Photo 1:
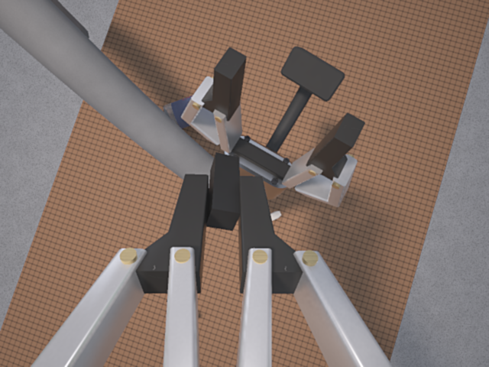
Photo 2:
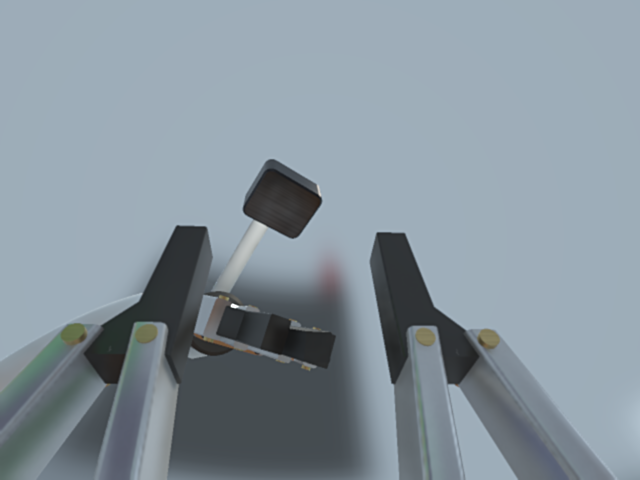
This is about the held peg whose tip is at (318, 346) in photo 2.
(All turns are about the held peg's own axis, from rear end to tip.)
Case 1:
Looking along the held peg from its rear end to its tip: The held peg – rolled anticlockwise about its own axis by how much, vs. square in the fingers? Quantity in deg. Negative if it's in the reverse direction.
-13.5
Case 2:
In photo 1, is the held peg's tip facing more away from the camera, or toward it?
Away
